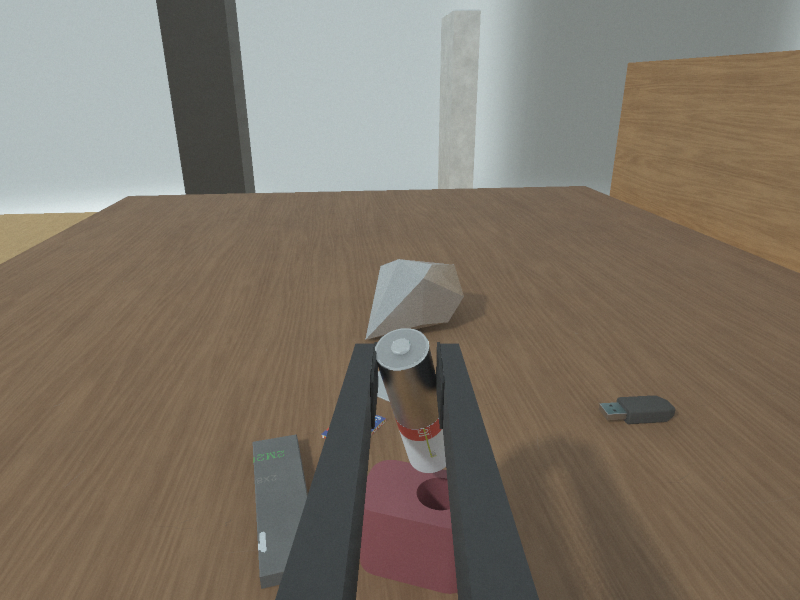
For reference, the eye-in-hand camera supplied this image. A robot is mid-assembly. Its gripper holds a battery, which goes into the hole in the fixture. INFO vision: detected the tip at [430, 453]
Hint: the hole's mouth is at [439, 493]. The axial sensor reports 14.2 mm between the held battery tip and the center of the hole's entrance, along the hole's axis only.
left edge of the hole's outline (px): [416, 492]
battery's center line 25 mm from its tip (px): [420, 417]
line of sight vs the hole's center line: 48.8 degrees
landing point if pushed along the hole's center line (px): [429, 481]

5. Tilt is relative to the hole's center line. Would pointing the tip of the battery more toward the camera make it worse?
No

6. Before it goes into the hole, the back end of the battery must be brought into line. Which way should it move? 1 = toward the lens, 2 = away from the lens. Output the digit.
2

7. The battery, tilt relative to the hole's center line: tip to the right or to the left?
right

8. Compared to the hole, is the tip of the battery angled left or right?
Right.

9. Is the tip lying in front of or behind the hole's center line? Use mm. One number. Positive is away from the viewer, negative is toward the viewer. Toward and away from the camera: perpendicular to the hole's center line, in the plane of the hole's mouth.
7.1

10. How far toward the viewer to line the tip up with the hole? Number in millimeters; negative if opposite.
7.1
